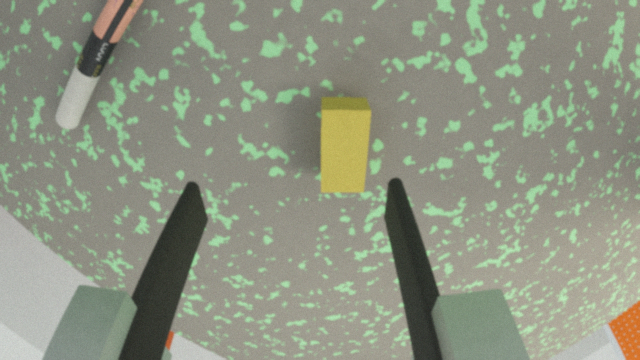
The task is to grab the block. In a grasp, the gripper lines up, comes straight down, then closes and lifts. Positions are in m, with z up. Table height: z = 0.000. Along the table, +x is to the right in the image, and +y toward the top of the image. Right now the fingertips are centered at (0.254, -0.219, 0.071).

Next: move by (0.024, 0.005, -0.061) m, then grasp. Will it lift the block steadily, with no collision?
Yes

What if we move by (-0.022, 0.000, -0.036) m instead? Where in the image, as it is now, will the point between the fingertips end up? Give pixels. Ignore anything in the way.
(248, 150)

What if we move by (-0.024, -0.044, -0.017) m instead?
(247, 252)

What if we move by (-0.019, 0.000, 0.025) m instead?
(221, 256)
